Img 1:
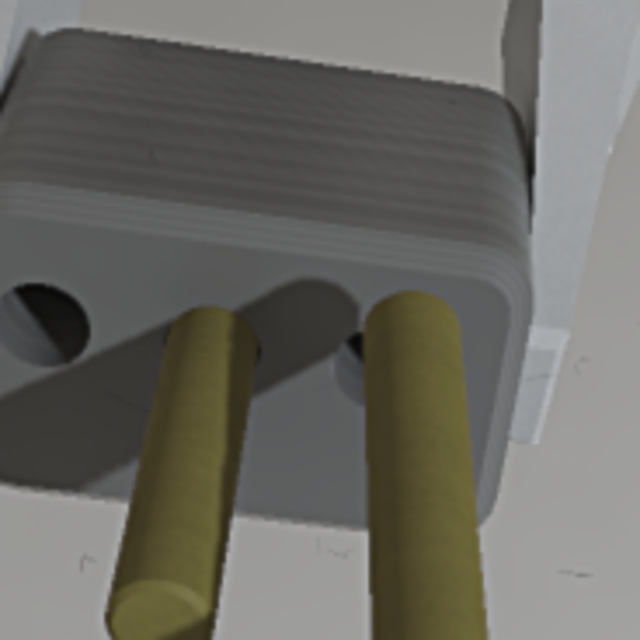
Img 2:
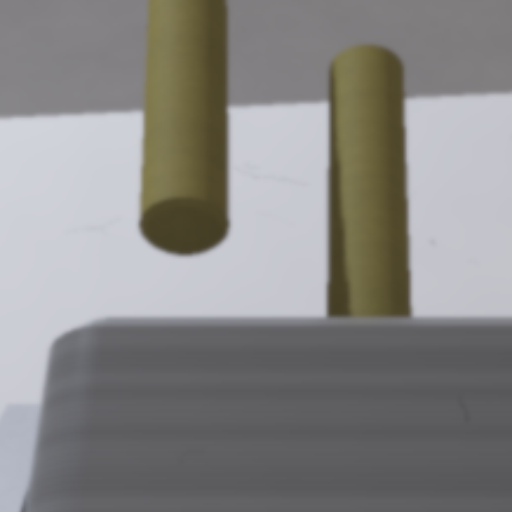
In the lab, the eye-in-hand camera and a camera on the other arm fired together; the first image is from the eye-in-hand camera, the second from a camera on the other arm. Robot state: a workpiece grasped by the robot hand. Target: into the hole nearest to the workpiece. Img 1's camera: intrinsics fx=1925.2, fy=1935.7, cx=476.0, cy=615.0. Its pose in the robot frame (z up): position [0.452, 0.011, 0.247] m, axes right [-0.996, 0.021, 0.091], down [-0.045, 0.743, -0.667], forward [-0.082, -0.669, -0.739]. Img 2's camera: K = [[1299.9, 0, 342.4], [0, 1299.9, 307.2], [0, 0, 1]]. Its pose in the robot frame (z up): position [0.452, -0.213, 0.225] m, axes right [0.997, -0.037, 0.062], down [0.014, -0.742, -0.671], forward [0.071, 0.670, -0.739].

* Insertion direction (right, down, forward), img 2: [0.00, 0.83, -0.55]
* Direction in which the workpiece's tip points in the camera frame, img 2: [0.06, 0.80, -0.59]
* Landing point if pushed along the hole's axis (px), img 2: (176, 318)
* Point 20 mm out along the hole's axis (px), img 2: (217, 217)
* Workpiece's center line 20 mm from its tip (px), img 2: (186, 85)
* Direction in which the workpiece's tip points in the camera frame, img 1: [-0.06, -0.67, 0.74]
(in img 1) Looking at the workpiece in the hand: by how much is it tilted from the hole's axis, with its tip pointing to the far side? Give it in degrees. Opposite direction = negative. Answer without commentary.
-3
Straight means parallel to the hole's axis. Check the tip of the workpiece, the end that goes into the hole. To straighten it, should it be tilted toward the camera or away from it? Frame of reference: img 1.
Away from it
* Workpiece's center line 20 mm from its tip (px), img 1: (419, 467)
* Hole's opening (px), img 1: (380, 369)
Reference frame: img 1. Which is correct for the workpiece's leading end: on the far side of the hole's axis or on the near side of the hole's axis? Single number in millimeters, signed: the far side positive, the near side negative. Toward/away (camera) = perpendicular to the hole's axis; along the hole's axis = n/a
-11
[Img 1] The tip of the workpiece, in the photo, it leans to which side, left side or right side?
left
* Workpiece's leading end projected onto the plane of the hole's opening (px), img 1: (413, 272)
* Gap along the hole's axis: 10 mm
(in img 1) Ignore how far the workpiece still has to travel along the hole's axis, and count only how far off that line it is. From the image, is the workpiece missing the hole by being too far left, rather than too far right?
No
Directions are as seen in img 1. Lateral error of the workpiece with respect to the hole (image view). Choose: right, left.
Right
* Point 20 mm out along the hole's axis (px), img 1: (372, 490)
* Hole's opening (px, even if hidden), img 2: (206, 378)
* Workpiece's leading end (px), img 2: (184, 231)
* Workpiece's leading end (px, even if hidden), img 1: (411, 328)
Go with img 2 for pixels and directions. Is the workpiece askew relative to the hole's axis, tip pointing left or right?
Right
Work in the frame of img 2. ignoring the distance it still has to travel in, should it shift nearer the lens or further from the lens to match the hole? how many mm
further from the lens, 11 mm
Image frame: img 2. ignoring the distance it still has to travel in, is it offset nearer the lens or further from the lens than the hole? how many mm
nearer the lens, 11 mm
